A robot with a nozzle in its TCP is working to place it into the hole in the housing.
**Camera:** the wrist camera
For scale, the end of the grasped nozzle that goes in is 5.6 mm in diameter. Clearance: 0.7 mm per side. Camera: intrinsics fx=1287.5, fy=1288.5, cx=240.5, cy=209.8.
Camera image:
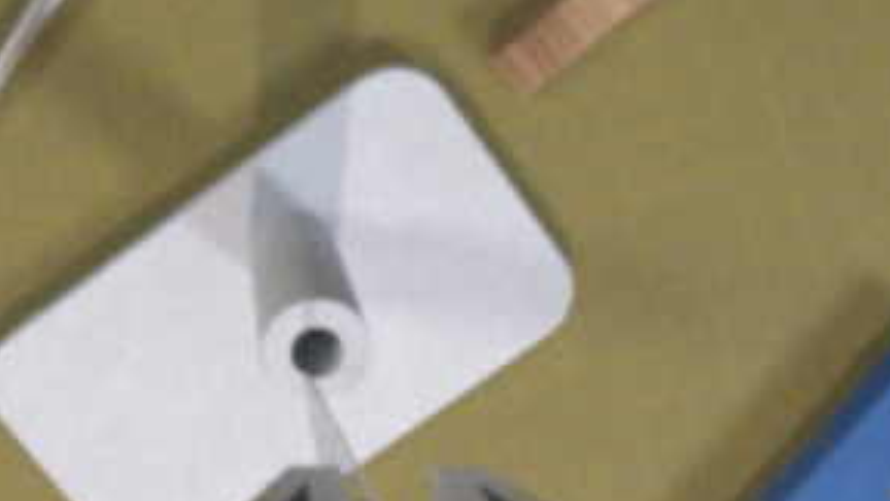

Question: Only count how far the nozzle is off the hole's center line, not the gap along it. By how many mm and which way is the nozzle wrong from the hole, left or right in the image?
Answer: 1.8 mm left
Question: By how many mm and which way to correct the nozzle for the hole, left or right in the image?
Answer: 1.8 mm right
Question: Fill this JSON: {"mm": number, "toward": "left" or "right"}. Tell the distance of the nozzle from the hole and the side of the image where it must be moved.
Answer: {"mm": 1.8, "toward": "right"}
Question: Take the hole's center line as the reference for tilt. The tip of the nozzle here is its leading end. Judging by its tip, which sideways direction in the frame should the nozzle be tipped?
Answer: Right
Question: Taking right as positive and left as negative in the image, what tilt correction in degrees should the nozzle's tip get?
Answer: 2°
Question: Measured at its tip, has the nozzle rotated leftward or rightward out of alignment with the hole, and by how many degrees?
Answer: Leftward, 2°
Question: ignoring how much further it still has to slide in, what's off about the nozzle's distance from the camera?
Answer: it's too far
